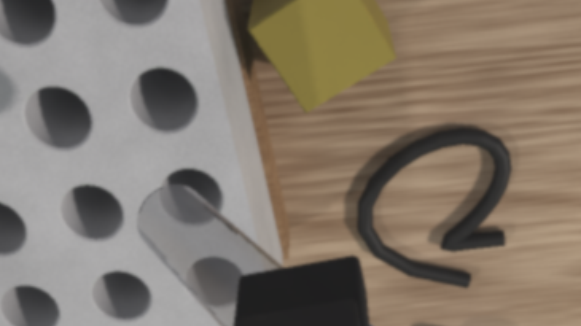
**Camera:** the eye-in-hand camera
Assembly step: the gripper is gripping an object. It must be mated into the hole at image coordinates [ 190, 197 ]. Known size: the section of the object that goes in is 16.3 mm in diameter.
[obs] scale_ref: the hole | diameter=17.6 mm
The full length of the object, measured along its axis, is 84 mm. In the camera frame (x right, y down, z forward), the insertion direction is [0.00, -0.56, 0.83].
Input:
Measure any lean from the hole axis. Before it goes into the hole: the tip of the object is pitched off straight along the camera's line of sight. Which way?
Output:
Away from the lens

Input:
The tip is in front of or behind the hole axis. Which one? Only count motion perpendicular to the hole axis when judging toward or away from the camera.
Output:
In front

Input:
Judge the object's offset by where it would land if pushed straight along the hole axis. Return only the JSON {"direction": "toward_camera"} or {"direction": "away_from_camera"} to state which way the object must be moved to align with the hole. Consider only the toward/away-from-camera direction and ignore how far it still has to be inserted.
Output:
{"direction": "away_from_camera"}

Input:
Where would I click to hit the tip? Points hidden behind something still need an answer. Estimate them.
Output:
[170, 217]

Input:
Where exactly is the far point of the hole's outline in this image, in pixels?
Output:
[183, 223]

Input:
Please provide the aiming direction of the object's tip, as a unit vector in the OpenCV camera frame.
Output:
[-0.47, -0.41, 0.78]

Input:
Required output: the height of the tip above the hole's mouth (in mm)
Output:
47.0 mm

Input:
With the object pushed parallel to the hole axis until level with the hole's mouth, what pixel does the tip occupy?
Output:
[193, 133]
